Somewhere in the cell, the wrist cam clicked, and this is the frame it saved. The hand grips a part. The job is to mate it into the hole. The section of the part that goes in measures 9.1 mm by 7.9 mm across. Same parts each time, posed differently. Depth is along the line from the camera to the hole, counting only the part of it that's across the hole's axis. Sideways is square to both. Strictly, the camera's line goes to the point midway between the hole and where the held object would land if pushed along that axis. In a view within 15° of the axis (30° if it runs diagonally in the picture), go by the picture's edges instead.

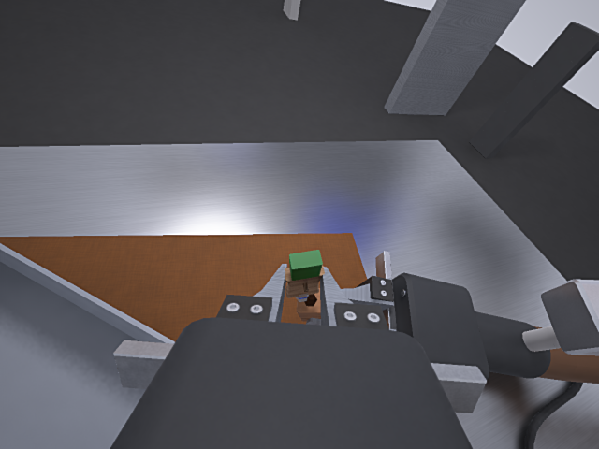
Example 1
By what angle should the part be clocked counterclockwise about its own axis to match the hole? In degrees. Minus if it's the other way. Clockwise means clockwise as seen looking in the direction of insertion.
-15
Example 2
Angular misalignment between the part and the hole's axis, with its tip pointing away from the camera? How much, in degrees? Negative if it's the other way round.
7
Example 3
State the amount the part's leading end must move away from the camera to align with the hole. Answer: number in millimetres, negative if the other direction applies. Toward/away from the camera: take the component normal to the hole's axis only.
-2.6
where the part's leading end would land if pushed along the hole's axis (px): [302, 299]
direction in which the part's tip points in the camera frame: [-0.04, 0.51, 0.86]

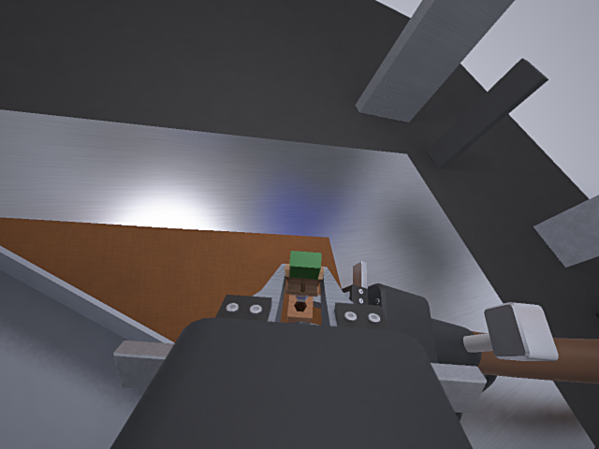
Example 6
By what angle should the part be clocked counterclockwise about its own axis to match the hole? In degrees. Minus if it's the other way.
0
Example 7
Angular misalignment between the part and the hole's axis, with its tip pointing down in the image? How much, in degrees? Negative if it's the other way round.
0
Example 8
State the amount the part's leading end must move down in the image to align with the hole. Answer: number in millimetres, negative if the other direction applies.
0.0
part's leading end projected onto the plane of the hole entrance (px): [300, 305]
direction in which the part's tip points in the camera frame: [-0.04, 0.51, 0.86]

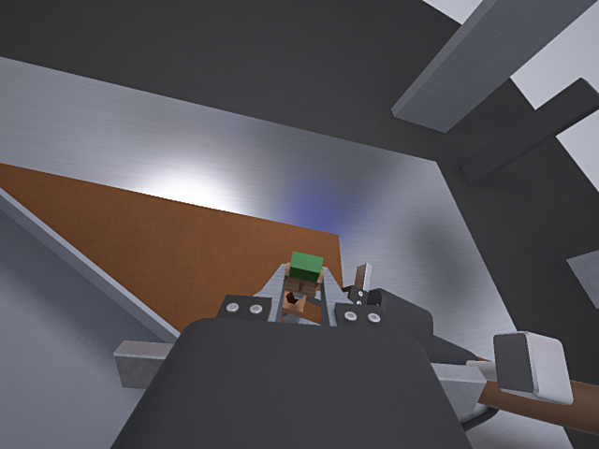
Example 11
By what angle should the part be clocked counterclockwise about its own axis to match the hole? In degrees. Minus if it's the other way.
-1
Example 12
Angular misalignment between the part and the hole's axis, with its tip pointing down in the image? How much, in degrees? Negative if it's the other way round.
-2
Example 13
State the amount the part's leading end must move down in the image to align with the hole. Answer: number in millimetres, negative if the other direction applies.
-0.7
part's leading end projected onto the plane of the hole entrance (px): [298, 298]
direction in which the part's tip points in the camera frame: [-0.07, 0.47, 0.88]

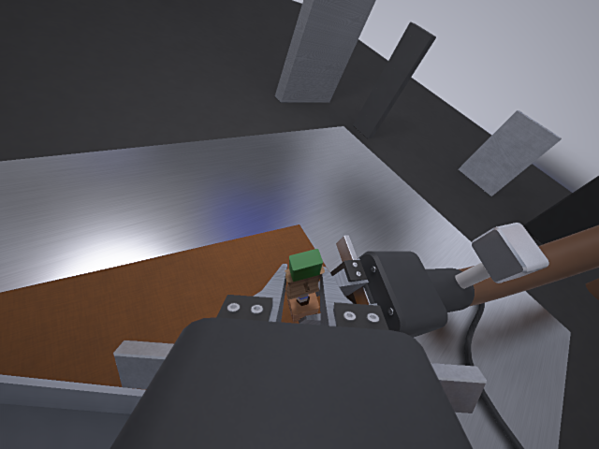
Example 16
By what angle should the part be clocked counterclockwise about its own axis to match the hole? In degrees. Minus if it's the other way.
-1
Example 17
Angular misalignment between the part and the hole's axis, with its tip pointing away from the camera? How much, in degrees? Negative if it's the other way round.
0
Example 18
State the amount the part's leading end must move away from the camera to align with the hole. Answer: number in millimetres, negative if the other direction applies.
-0.8
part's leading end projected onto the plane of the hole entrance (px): [301, 297]
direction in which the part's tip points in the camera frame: [-0.04, 0.51, 0.86]

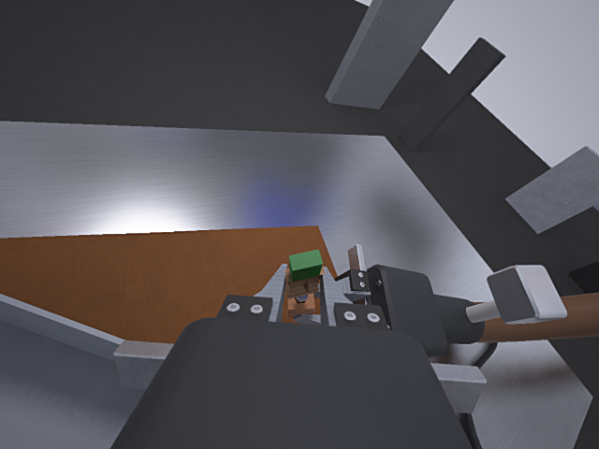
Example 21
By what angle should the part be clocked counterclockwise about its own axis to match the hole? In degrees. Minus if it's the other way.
-11
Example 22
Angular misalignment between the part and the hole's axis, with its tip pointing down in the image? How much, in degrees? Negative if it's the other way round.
0
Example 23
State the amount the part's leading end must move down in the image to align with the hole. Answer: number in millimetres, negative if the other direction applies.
-1.4
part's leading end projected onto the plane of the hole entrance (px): [301, 299]
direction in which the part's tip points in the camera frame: [-0.04, 0.51, 0.86]

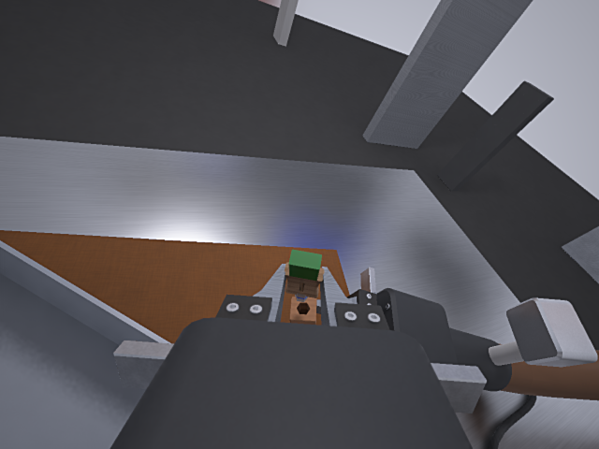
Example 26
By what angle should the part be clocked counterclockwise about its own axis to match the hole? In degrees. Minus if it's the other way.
6
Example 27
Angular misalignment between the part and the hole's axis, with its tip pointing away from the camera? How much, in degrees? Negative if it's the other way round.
7
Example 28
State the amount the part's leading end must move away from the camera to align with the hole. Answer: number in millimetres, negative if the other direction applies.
-2.1
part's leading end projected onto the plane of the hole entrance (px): [302, 305]
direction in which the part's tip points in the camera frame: [-0.04, 0.51, 0.86]

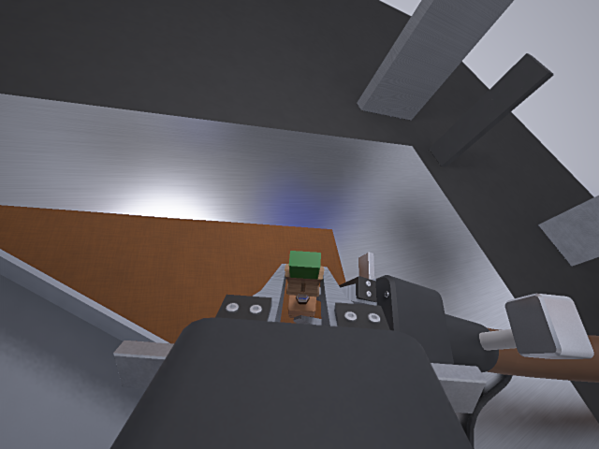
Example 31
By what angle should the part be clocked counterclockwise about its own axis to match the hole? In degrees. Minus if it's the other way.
0
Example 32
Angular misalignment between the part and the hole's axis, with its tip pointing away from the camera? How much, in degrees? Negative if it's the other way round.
0
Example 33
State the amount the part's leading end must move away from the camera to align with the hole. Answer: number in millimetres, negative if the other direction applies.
0.0
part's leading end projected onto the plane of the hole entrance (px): [302, 298]
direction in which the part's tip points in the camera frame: [-0.02, 0.52, 0.86]

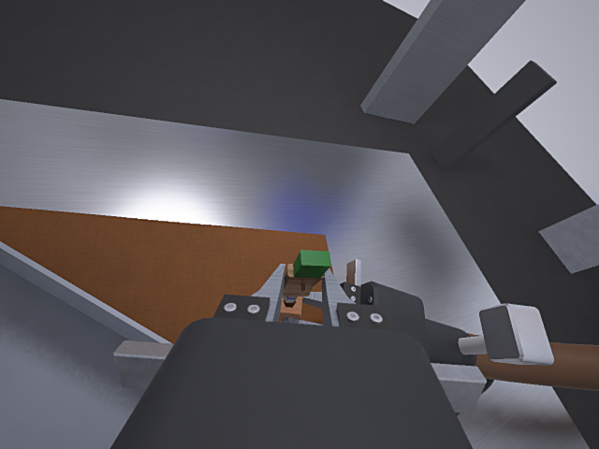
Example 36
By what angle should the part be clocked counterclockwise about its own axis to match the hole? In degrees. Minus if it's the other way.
-9
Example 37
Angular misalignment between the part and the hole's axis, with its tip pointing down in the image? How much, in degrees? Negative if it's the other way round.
2
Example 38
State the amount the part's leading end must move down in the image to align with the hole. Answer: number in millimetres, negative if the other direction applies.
-2.7
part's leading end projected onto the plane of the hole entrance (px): [288, 305]
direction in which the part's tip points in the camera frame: [-0.25, 0.52, 0.81]
